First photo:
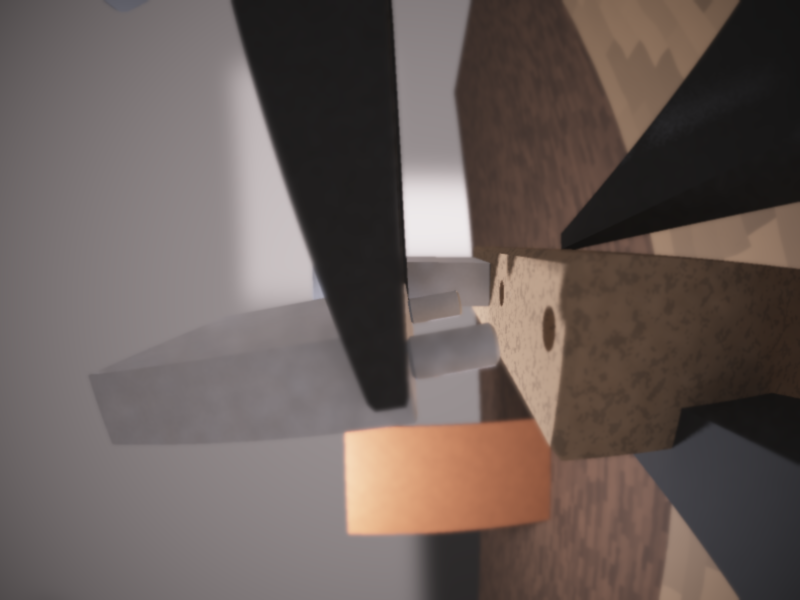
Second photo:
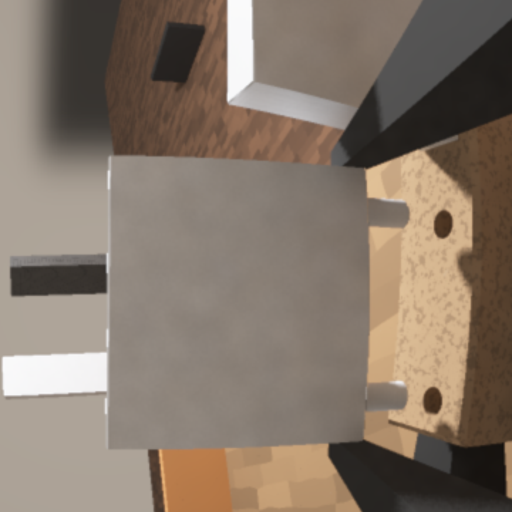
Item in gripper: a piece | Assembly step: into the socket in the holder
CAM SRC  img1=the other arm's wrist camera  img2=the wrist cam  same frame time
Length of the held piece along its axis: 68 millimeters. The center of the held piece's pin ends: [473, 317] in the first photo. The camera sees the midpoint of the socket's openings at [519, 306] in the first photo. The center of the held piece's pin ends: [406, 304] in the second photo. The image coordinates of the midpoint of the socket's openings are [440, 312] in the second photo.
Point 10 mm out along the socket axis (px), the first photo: [469, 305]
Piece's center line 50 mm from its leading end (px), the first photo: [242, 356]
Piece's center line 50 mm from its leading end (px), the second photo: [195, 303]
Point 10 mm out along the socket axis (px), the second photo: [410, 309]
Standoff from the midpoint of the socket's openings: 9.2 mm
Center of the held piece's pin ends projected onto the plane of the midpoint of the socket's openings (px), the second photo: [433, 307]
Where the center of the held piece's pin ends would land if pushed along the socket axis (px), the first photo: [517, 318]

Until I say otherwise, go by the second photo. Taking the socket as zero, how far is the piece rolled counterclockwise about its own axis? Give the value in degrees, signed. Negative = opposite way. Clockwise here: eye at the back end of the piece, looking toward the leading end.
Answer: 0

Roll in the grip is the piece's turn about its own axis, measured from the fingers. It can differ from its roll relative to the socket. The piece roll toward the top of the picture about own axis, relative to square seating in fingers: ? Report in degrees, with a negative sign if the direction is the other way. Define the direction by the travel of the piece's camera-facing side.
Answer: 0

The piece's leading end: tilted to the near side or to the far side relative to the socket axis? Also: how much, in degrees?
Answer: Near side, 10 degrees

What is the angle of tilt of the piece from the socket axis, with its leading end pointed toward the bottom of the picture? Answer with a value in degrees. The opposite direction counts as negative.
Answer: -4

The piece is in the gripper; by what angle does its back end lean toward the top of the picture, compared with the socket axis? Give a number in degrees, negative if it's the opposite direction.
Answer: -4

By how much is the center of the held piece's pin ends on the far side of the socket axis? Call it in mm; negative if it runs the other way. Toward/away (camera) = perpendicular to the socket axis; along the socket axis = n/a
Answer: 2.7

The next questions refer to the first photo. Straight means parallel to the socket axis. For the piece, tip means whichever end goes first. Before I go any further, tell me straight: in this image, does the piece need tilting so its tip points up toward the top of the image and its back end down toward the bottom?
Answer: No

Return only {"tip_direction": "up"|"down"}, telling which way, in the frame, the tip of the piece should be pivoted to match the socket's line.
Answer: {"tip_direction": "down"}

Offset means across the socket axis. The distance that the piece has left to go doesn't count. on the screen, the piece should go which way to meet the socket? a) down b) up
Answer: b
